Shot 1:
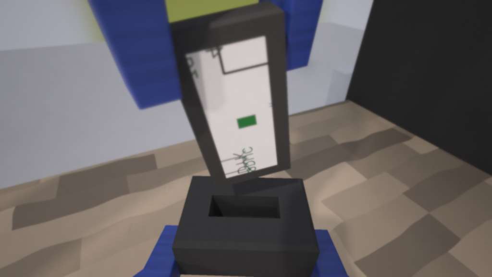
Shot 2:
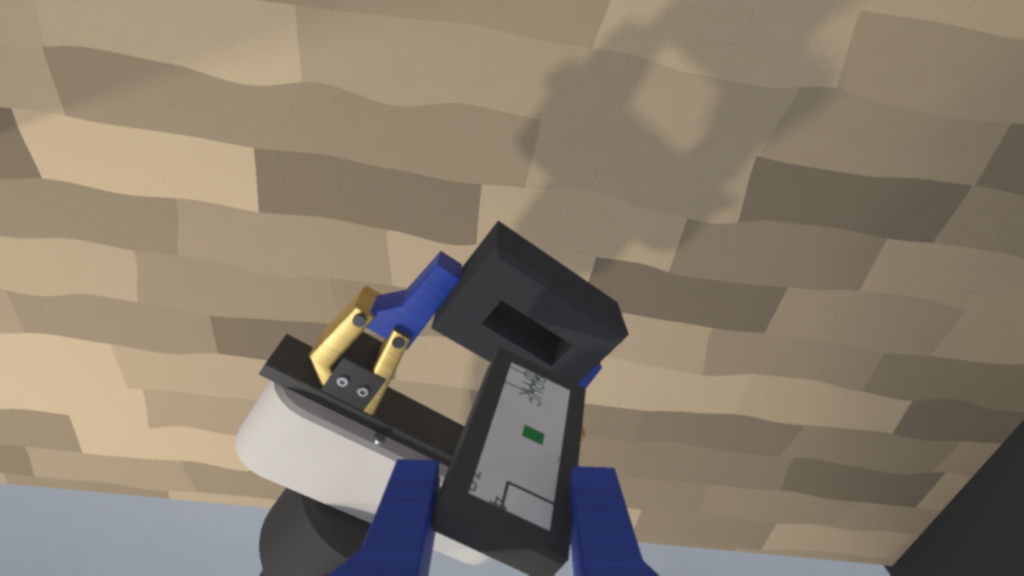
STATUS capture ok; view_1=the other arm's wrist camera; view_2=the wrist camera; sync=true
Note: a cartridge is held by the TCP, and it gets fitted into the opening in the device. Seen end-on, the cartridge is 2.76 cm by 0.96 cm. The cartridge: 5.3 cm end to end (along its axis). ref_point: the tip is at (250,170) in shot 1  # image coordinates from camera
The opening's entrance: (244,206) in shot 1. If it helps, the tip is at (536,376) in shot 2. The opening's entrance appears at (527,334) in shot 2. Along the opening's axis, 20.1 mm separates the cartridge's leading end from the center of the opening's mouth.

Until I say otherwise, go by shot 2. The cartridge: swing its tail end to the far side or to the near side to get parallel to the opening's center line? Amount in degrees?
1 degree to the far side

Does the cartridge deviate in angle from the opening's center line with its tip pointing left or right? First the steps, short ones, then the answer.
Tip at (536,376)
50 mm back along its center line: (498,532)
If it were straight, that would be at (546,538)
The difference has a component of 47.5 px left
At about 4.94 px/mm, that's 47.5 / 4.94 = 9.6 mm
Its tail end leans asin(9.6 / 50) = 11° that way, so its tip points right
=> right

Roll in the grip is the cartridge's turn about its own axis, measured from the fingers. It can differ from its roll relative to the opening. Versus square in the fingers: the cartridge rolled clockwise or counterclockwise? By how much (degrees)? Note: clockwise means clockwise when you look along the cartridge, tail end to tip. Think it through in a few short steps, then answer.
Across its tip, its midline runs from (496,357) to (575,395)
Square in the fingers, that would run from (493,370) to (580,383)
So it's rolled about 22° clockwise
=> 22 degrees clockwise

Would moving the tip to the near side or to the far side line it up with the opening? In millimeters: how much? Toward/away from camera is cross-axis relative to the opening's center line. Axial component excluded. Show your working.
Shot 2: tip at (536,376), opening at (527,334)
Shot 1: tip at (250,170), opening at (244,206)
Let g be the gap along the axis, d the offset away from shot 2's camera, and s the offset to the right in shot 2
s ≈ 1.9 mm
In shot 2 it looks 12.3 mm out along the axis: 0.58 g + 0.82 d - 0.01 s = 12.3
In shot 1 it looks 12.8 mm out along the axis: 0.62 g - 0.61 d + 0.5 s = 12.8
Solving: g = 20.0 mm, d = 0.9 mm
=> 0.9 mm to the near side

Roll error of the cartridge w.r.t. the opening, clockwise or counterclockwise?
counterclockwise

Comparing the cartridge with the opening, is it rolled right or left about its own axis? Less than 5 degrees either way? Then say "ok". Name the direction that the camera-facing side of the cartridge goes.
left
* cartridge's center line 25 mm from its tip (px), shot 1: (239,116)
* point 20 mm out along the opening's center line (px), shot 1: (245,171)
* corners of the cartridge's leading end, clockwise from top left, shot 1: (216,171), (280,154), (287,169), (218,187)
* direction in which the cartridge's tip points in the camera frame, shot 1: [0.15, 0.74, 0.66]
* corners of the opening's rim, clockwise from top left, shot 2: (501,300), (572,345), (551,366), (481,323)
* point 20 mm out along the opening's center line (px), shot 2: (529,374)
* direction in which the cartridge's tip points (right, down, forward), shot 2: [0.20, -0.47, 0.86]
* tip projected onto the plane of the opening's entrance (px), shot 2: (533,336)
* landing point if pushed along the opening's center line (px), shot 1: (249,205)
